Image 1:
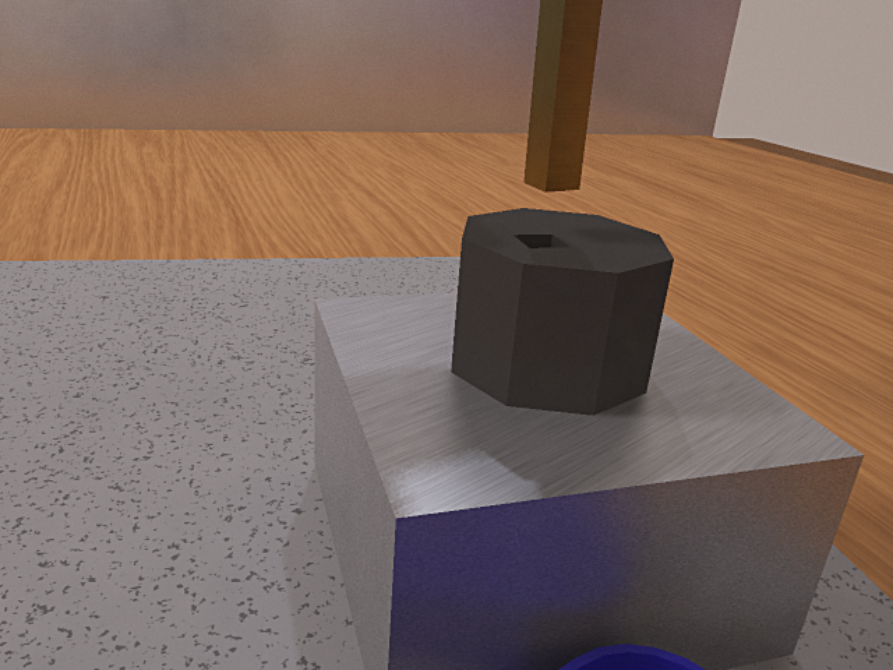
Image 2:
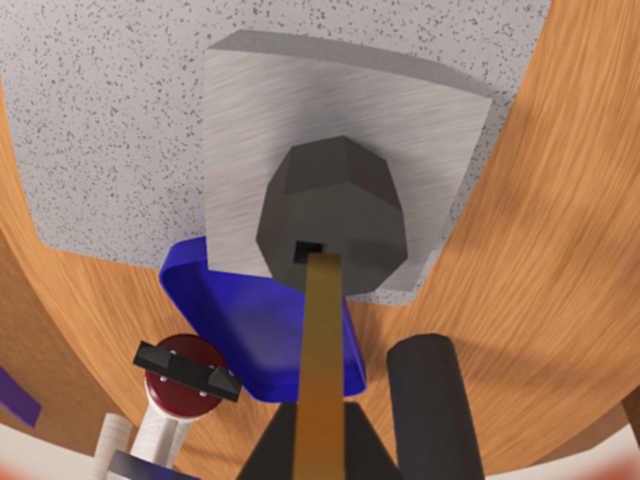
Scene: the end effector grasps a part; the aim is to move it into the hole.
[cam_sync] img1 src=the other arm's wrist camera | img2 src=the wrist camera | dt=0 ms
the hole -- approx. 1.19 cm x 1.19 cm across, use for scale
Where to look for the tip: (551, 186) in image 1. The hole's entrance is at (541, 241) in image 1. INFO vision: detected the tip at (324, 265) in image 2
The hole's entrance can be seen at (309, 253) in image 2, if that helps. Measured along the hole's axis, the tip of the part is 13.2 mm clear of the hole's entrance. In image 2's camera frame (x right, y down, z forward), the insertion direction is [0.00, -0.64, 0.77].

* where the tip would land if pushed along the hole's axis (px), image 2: (324, 240)
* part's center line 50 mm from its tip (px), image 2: (321, 397)
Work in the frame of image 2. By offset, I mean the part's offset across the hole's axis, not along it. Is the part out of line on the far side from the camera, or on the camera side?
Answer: On the camera side, 6.7 mm.
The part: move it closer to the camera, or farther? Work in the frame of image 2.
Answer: Farther
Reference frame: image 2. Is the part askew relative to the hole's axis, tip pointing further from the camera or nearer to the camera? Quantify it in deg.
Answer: 0 deg
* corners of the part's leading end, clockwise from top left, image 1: (523, 182), (557, 180), (579, 189), (545, 192)
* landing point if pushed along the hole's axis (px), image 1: (545, 232)
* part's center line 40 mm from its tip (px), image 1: (568, 28)
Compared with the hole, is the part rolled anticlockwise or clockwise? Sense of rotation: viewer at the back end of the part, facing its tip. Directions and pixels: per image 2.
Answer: anticlockwise
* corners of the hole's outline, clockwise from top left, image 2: (296, 240), (327, 244), (322, 266), (292, 263)
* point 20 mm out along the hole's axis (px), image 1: (550, 166)
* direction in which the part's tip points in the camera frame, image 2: [0.03, -0.64, 0.77]
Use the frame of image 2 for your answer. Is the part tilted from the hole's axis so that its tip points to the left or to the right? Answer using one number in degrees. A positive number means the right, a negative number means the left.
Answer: +1
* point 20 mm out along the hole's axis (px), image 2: (308, 292)
